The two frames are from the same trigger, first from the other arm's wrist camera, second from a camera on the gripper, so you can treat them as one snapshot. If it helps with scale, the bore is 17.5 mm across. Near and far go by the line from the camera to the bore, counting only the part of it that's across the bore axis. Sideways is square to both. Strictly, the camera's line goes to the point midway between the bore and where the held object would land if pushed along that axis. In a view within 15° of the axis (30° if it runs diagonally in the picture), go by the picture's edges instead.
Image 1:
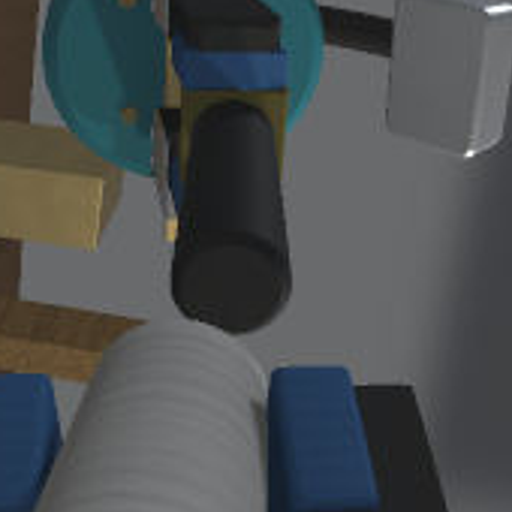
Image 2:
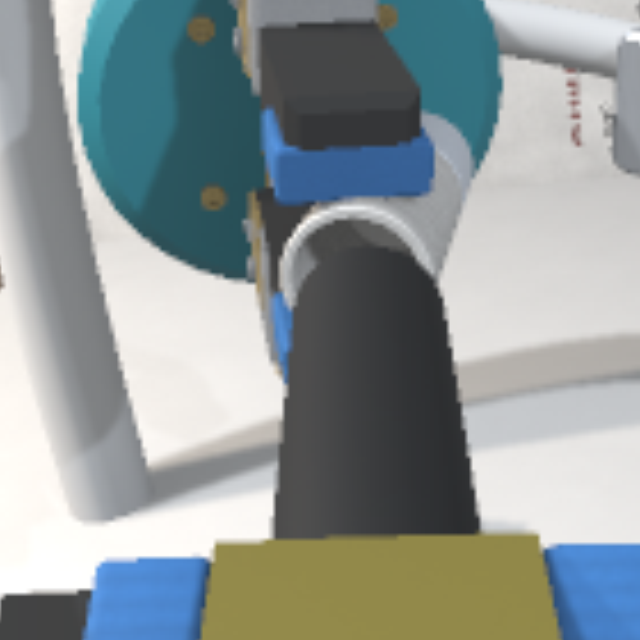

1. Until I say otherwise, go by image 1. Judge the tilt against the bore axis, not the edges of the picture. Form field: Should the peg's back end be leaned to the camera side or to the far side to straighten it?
The back end should be leaned 10° to the far side.
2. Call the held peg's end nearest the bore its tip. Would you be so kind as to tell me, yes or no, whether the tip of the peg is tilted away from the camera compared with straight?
Yes
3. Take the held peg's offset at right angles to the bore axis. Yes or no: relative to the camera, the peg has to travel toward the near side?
No
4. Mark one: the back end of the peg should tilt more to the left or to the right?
right
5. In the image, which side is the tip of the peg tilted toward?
Right
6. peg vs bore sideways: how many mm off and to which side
4.0 mm, right
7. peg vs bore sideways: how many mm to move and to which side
4.0 mm, left
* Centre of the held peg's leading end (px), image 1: [230, 290]
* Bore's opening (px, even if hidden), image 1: [179, 400]
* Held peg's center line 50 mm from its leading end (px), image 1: [232, 156]
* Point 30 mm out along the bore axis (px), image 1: [200, 303]
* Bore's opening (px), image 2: [355, 280]
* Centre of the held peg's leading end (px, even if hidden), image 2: [368, 309]
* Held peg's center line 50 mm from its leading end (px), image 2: [377, 571]
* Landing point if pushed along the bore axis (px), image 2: [396, 249]
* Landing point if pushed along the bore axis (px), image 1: [222, 360]
